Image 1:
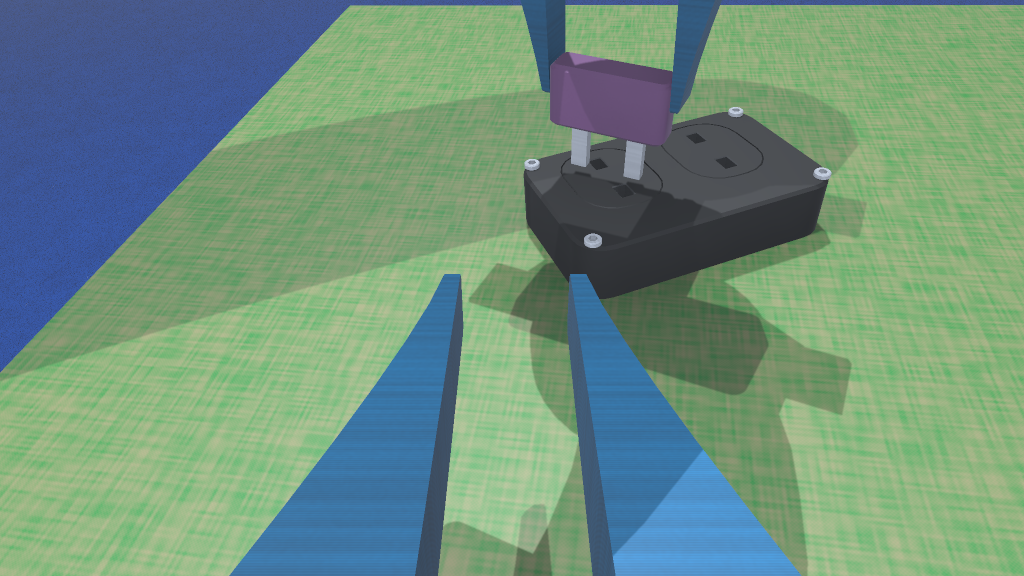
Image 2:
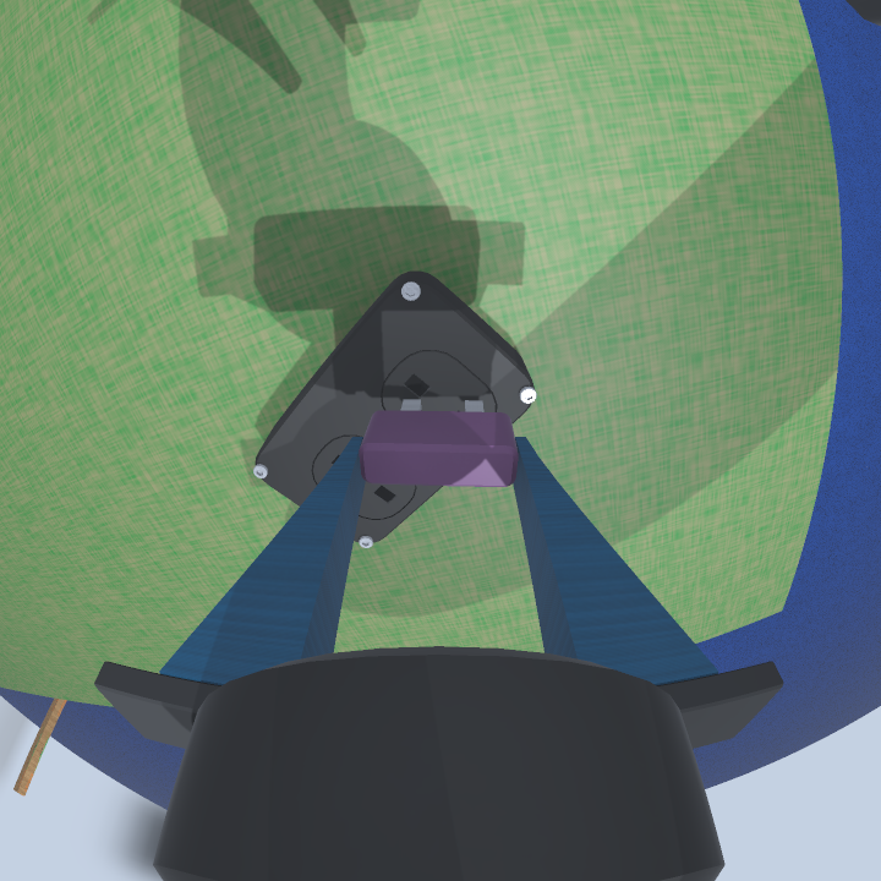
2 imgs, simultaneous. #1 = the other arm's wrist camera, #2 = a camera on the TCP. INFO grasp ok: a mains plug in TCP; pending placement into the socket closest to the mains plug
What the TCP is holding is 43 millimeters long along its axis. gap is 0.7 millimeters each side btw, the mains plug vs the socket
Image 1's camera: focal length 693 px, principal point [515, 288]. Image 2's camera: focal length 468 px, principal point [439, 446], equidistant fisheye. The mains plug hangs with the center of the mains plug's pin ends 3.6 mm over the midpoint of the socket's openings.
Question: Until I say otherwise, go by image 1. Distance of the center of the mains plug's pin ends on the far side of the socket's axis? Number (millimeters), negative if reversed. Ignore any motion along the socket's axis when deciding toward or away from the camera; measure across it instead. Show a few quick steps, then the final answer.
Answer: Image 1: tip at [606, 170], socket at [610, 176]
Image 2: tip at [443, 404], socket at [439, 404]
Let g be the gap along the axis, d the offset away from image 1's camera, and s the offset to the right in image 1
s ≈ -1.8 mm
In image 1 it looks 2.4 mm out along the axis: 0.85 g + 0.53 d = 2.4
In image 2 it looks 0.0 mm out along the axis: 0.44 g + 0.85 d + 0.3 s = 0.0
Solving: g = 3.6 mm, d = -1.2 mm
Final answer: -1.2

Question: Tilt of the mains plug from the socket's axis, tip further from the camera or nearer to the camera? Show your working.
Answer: Tip at [606, 170]
30 mm back along its center line: [611, 100]
If it were straight, that would be at [608, 99]
The difference has a component of 1.1 px nearer to the camera
At about 1.26 px/mm, that's 1.1 / 1.26 = 0.9 mm
Its rear end leans asin(0.9 / 30) = 2° that way, so its tip points further from the camera
Final answer: further

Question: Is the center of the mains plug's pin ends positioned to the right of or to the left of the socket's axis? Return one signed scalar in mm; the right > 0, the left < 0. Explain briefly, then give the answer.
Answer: Tip at [606, 170], socket at [610, 176]
Gap along the axis ≈ 3.6 mm
Pushed straight in, it lands at [605, 178]
Its miss has a component of 4.7 px to the left
Scale that way ≈ 2.54 px/mm
Offset = 4.7 / 2.54 = 1.9 mm
Final answer: -1.9

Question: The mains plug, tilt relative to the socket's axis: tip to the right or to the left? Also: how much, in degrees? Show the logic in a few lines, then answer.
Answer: Tip at [606, 170]
30 mm back along its center line: [611, 100]
If it were straight, that would be at [608, 99]
The difference has a component of 2.9 px to the right
At about 2.78 px/mm, that's 2.9 / 2.78 = 1.0 mm
Its rear end leans asin(1.0 / 30) = 2° that way, so its tip points to the left
Final answer: left, 2°

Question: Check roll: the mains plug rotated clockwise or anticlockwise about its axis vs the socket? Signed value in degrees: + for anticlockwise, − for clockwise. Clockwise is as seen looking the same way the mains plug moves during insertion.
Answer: +42

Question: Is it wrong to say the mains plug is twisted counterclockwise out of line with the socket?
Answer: No
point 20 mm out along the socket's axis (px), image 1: [612, 131]
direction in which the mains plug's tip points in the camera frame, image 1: [0.03, 0.73, 0.69]
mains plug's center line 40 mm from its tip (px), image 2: [438, 463]
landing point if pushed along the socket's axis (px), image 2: [443, 400]

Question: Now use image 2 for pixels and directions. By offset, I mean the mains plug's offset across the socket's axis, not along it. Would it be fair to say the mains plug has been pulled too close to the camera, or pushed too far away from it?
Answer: pulled
